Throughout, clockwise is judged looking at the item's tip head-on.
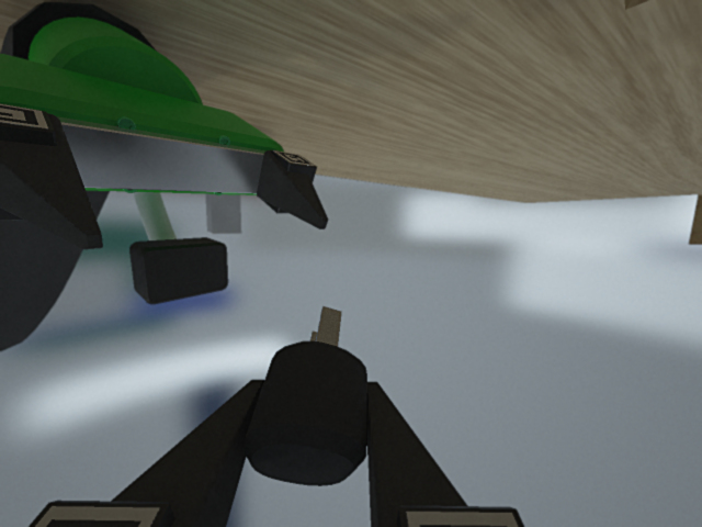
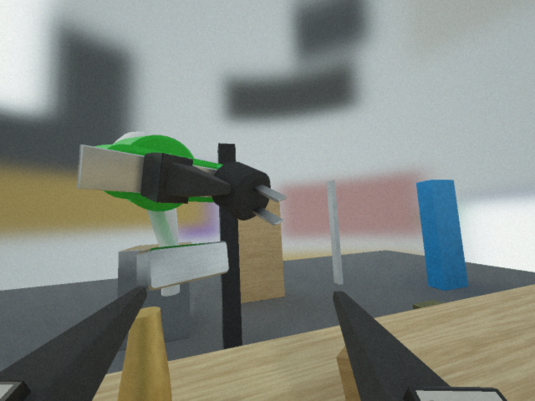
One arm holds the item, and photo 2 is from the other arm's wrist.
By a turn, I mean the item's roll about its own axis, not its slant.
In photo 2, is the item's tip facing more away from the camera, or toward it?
Toward
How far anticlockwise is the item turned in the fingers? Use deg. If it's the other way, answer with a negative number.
19
